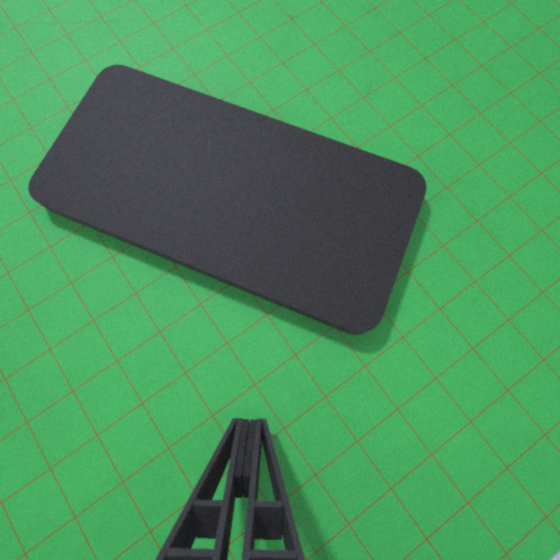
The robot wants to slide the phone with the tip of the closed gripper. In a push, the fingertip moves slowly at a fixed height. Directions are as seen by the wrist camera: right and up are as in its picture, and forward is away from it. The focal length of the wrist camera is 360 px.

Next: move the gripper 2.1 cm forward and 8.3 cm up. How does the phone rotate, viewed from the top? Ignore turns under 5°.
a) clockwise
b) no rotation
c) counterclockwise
c
